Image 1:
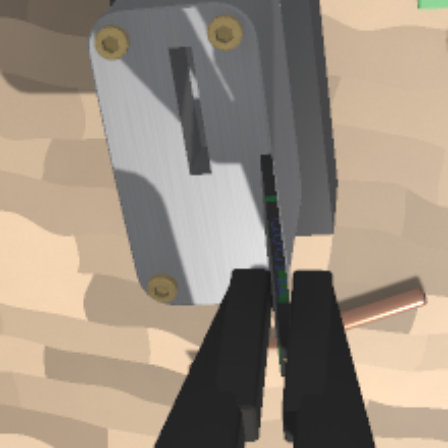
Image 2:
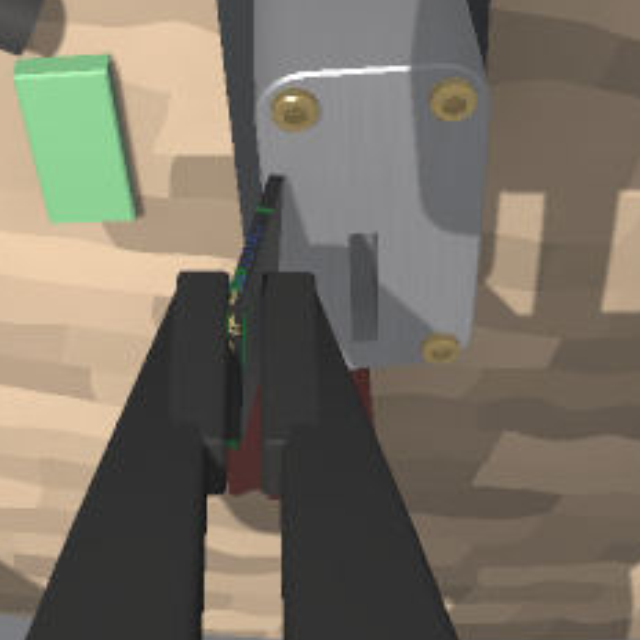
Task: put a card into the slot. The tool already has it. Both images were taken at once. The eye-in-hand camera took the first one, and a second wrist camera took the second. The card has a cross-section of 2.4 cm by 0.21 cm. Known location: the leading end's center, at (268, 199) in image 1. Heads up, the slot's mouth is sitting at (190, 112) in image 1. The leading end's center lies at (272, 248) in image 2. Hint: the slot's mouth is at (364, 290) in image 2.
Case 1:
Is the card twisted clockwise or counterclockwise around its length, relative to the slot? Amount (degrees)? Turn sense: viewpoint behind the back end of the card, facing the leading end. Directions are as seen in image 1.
5° clockwise

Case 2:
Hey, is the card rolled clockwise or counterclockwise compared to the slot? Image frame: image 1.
clockwise

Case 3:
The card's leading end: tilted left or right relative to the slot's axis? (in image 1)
left

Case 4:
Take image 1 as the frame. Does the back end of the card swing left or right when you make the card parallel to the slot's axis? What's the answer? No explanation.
left

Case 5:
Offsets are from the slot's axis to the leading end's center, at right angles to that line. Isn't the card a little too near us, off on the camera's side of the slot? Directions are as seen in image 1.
No

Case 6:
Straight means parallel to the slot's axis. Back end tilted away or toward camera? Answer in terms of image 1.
away

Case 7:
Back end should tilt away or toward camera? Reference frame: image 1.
toward
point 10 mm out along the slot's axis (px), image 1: (180, 135)
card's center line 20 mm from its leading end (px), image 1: (278, 282)
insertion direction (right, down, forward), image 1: [0.04, -0.43, 0.90]
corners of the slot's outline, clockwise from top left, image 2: (348, 234), (378, 232), (378, 340), (351, 342)
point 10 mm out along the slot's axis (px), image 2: (369, 339)
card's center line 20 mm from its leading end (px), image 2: (250, 321)
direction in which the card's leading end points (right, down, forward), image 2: [0.13, -0.33, 0.93]
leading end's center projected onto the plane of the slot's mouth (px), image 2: (272, 223)
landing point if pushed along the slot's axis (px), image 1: (271, 186)

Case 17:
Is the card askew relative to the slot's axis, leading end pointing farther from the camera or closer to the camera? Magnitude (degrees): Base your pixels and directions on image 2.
19° farther

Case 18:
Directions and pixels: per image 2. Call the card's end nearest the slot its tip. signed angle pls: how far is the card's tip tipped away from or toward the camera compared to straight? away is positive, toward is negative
+19°
